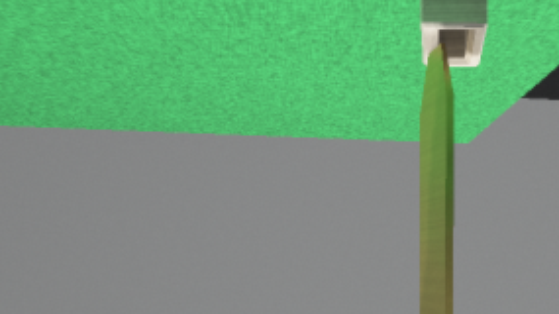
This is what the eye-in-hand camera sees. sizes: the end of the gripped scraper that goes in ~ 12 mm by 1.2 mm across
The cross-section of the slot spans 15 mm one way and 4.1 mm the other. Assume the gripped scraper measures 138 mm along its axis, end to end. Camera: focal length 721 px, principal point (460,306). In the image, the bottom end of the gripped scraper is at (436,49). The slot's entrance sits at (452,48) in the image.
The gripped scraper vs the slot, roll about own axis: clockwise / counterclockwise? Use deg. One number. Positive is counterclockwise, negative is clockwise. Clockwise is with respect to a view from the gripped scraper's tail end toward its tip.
-18

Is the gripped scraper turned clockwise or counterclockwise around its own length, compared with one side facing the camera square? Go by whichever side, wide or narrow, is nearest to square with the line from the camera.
Clockwise

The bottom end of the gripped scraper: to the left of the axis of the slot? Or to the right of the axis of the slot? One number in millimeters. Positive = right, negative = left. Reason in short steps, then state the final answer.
Tip at (436,49), slot at (452,48)
Gap along the axis ≈ 0.1 mm
Pushed straight in, it lands at (436,47)
Its miss has a component of 16.0 px left
Scale that way ≈ 7.03 px/mm
Offset = 16.0 / 7.03 = 2.3 mm
Final answer: -2.3

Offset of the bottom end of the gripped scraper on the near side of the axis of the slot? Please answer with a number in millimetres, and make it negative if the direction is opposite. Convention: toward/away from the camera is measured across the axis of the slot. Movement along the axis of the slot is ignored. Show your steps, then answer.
Tip at (436,49), slot at (452,48)
Gap along the axis ≈ 0.1 mm
Pushed straight in, it lands at (436,47)
Its miss has a component of 0.3 px to the near side
Scale that way ≈ 2.11 px/mm
Offset = 0.3 / 2.11 = 0.1 mm
Final answer: 0.1
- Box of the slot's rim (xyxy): [437, 31, 469, 63]
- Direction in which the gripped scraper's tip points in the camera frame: [0.01, -1.00, -0.06]
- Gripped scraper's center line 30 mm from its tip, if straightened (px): (435,260)
